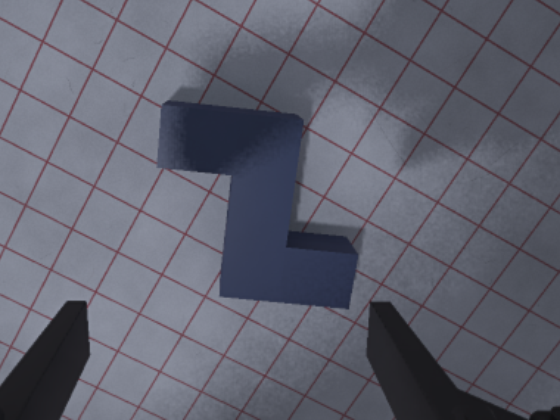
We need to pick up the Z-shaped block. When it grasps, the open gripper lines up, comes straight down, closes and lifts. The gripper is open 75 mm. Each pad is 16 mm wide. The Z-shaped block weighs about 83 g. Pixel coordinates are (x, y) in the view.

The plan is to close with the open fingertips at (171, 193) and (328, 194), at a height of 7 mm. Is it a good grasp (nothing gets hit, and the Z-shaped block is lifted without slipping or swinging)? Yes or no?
Yes
